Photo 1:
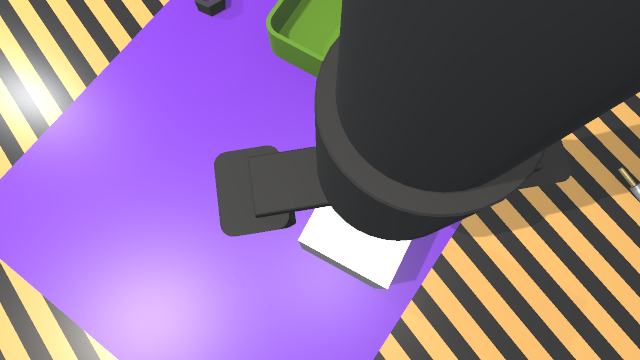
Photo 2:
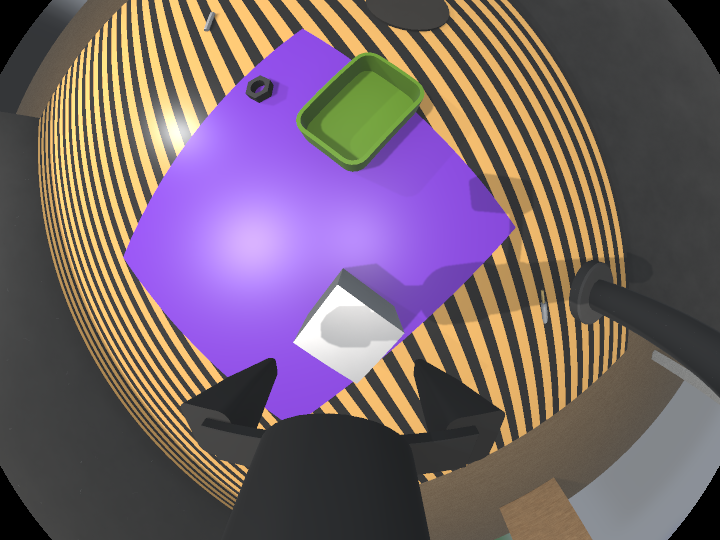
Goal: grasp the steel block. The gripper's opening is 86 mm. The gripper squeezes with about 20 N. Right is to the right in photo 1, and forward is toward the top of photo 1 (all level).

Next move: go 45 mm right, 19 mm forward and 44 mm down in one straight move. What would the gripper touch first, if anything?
Nothing
